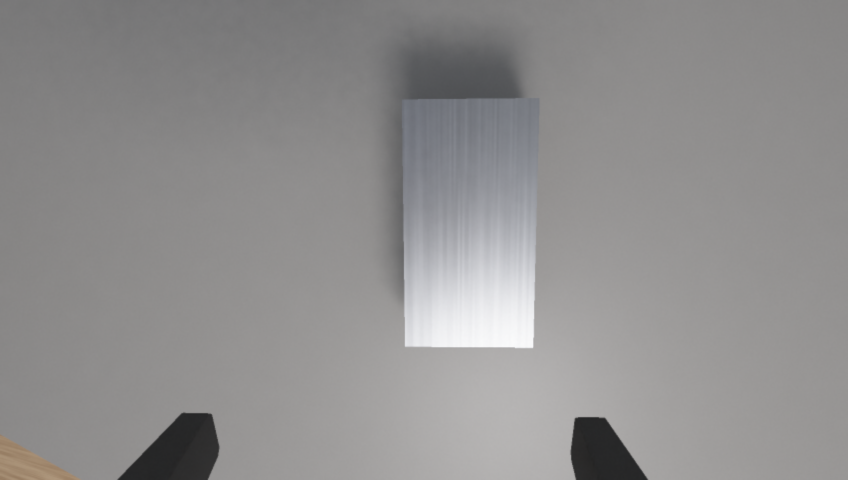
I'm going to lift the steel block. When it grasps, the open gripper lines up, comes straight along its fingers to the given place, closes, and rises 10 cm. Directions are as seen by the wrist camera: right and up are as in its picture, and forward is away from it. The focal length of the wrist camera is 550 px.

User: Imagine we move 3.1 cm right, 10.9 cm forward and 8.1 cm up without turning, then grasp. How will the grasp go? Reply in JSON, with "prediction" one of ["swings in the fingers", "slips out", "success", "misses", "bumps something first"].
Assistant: {"prediction": "swings in the fingers"}

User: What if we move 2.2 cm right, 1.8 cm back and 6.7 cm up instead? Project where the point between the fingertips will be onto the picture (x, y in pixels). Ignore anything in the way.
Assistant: [522, 53]

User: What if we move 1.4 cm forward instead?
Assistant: [395, 411]

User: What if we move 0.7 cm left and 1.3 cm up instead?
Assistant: [354, 365]

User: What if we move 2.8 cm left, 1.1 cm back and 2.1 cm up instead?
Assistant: [224, 333]

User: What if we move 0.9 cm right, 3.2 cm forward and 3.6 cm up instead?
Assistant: [435, 243]

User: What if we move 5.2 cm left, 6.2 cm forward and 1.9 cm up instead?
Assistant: [234, 299]
